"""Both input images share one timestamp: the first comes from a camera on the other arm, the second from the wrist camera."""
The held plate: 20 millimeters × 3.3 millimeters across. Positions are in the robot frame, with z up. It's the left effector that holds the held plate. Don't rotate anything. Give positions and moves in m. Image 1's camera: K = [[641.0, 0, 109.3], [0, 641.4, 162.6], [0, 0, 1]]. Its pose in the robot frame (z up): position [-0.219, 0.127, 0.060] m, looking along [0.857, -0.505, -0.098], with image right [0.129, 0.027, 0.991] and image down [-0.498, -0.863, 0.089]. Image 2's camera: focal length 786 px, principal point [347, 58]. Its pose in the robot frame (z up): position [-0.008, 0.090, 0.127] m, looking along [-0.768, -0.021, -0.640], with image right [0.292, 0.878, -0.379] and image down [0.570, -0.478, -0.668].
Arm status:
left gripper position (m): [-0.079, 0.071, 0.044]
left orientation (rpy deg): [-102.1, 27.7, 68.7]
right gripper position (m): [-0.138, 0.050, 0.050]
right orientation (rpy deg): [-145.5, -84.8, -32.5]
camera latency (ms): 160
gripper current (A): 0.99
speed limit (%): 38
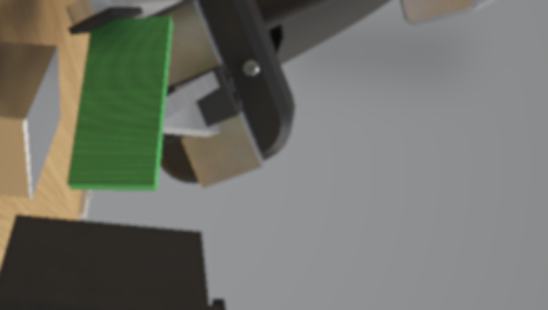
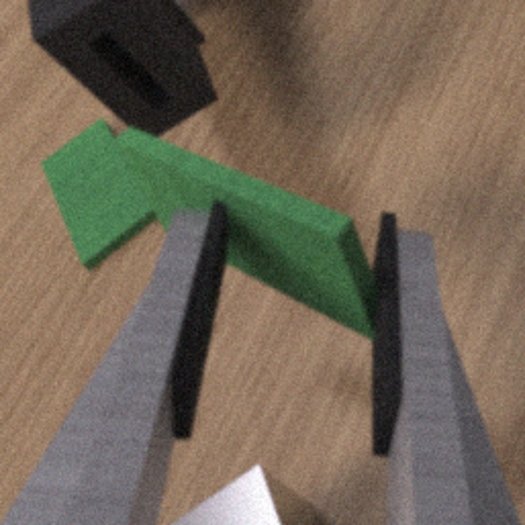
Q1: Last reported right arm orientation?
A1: [-145.5, -84.8, -32.5]

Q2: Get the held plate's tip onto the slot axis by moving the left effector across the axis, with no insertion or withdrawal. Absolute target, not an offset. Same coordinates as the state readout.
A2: [-0.079, 0.073, 0.044]
